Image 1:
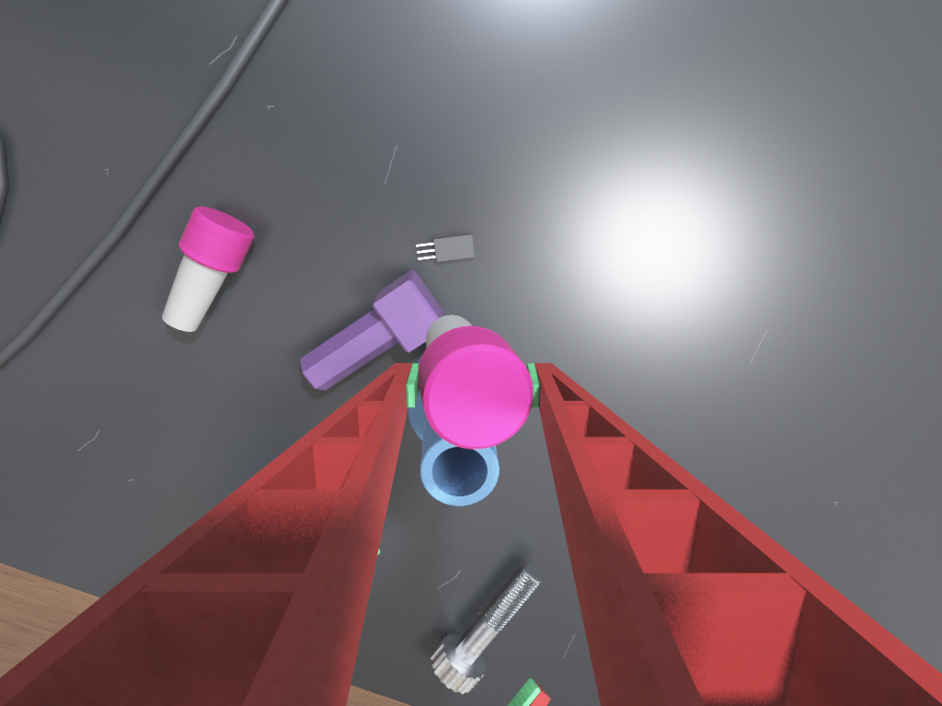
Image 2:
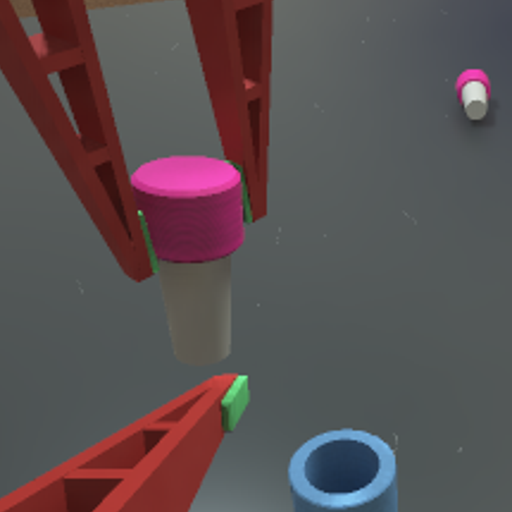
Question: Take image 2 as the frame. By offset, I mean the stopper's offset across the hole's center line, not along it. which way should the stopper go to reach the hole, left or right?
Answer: right
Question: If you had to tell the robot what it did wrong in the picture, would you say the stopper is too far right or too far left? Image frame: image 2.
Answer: I'd say it's too far left.
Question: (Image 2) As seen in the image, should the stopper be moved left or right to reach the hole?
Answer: Right
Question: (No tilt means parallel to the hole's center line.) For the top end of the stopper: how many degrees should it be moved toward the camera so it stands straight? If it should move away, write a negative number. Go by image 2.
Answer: +4°
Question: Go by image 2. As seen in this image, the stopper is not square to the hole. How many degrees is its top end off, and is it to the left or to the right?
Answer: 6 degrees, to the right
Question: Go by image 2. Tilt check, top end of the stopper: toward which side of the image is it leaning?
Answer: Right
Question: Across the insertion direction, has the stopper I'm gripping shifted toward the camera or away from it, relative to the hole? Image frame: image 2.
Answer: It has shifted away from the camera.
